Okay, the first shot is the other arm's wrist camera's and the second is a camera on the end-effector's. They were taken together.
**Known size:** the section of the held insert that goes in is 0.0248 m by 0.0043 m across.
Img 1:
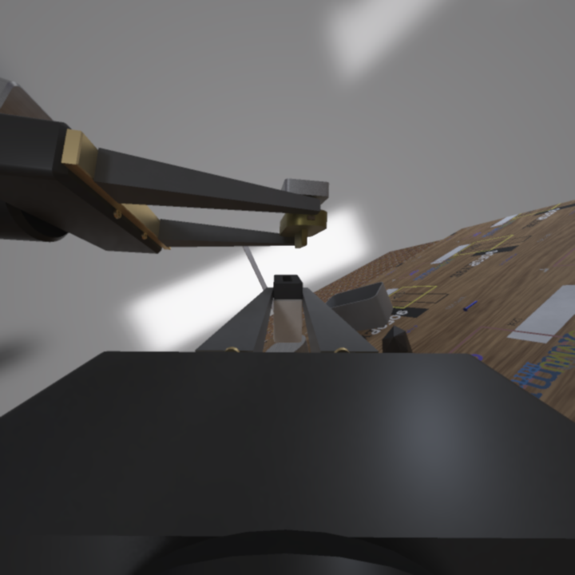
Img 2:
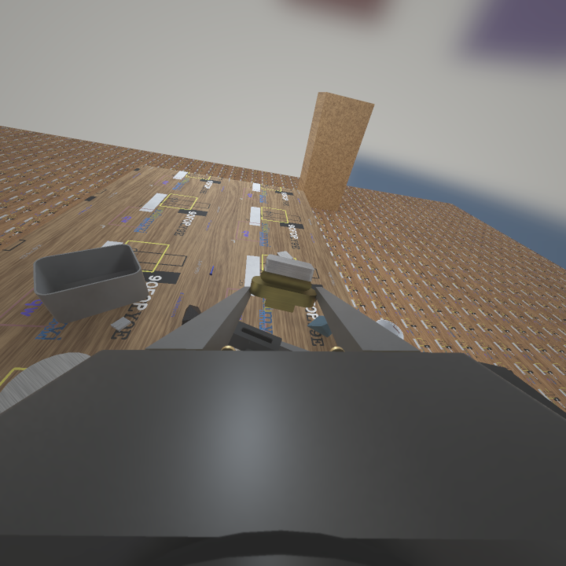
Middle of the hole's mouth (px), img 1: (286, 278)
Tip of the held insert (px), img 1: (300, 247)
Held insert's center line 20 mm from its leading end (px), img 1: (301, 220)
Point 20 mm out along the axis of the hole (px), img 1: (286, 253)
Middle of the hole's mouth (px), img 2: (257, 335)
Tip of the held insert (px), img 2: (278, 308)
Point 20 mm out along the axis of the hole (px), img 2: (265, 314)
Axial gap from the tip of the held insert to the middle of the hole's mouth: 25.2 mm
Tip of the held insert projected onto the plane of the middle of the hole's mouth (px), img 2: (268, 333)
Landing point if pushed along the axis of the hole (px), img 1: (299, 280)
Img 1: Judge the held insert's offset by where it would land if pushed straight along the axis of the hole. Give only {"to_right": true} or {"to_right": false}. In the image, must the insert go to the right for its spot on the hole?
{"to_right": false}
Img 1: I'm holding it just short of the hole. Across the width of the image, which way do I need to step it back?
To the left.
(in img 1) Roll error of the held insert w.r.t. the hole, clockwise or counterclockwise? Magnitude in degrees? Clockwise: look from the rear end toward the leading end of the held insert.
Counterclockwise, 6.5°
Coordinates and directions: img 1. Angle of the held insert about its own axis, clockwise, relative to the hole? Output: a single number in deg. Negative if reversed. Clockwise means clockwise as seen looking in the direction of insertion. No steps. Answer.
-6.5
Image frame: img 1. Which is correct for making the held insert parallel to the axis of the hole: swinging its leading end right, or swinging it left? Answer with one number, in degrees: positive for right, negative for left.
0.5
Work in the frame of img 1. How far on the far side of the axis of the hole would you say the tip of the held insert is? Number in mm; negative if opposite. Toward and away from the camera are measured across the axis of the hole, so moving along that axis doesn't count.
-7.8
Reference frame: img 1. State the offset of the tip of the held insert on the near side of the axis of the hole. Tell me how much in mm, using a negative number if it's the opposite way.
7.8
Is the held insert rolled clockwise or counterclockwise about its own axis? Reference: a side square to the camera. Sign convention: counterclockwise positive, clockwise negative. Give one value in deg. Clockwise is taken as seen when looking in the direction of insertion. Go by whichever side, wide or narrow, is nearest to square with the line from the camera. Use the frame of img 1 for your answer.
12.8
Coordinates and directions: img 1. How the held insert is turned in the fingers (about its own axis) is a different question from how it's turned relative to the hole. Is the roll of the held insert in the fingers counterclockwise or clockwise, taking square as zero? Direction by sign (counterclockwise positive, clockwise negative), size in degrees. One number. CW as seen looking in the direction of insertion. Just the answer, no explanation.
-0.9
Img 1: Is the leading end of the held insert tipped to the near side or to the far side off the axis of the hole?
Near side
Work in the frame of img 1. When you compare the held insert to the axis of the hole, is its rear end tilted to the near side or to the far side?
Far side
